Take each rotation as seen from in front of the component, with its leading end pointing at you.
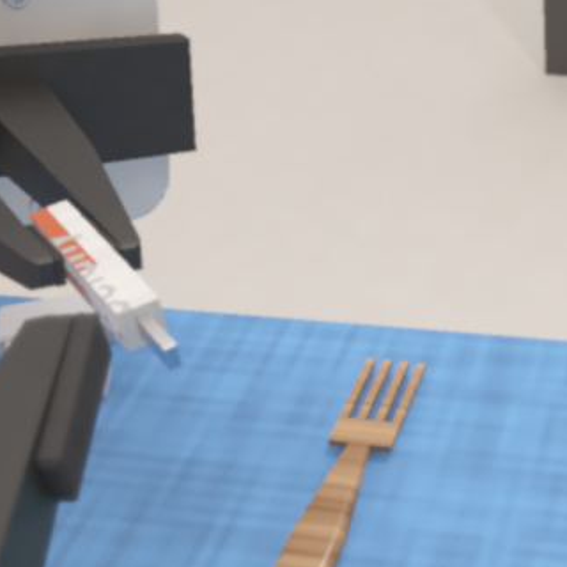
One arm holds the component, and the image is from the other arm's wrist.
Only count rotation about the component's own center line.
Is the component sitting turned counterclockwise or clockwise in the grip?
counterclockwise
